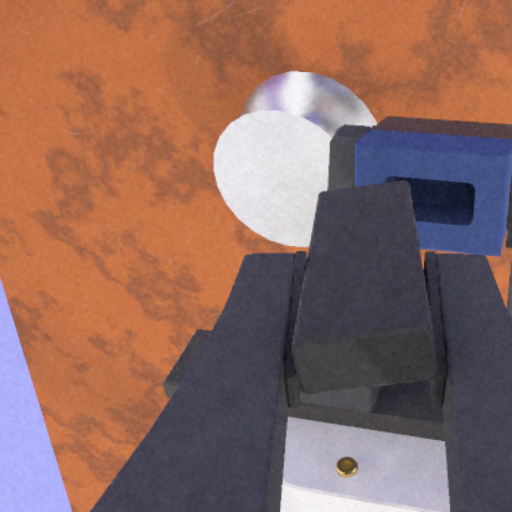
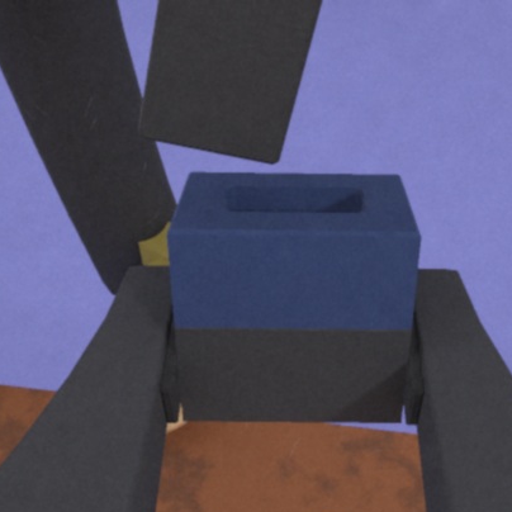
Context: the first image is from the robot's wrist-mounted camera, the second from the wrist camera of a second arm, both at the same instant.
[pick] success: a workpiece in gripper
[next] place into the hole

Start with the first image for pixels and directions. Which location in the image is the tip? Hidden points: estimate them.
[365, 204]
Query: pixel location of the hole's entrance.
[428, 201]
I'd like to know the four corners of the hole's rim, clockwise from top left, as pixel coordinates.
[383, 175], [475, 183], [472, 226], [382, 217]
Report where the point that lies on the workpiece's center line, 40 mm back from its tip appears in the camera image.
[365, 329]
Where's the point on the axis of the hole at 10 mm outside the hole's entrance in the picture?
[416, 220]
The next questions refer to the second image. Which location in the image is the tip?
[209, 141]
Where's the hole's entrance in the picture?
[294, 199]
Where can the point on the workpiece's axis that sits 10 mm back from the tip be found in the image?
[229, 45]
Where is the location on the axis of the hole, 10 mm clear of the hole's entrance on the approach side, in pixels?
[295, 106]
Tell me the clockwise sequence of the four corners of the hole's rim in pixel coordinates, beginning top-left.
[227, 186], [362, 187], [367, 213], [221, 211]
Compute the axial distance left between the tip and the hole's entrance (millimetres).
6 mm
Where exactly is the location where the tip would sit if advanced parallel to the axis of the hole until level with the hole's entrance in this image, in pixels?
[211, 196]
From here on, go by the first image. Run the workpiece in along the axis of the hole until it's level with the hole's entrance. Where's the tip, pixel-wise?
[375, 193]
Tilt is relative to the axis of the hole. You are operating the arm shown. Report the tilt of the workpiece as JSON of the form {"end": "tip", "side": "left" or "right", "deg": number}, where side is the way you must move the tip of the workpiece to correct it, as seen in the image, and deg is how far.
{"end": "tip", "side": "right", "deg": 14}
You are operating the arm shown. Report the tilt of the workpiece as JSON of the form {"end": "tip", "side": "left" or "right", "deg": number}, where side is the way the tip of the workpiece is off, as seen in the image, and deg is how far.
{"end": "tip", "side": "left", "deg": 14}
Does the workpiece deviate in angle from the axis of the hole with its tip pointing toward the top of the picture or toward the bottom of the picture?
Up
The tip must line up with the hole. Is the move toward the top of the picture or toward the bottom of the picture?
Down
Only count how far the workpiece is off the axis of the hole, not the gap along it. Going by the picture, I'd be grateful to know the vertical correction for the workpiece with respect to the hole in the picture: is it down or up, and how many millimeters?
Down, 1 mm
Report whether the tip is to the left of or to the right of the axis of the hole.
Left
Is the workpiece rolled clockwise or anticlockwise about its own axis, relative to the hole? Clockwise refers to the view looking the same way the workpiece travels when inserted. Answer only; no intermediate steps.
Anticlockwise
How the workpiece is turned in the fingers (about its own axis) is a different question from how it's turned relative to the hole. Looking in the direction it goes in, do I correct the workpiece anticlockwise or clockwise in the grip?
clockwise
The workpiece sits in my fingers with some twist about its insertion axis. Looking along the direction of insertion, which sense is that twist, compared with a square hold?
Counterclockwise
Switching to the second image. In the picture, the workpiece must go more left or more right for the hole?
More right
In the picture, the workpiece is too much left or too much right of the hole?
Too much left
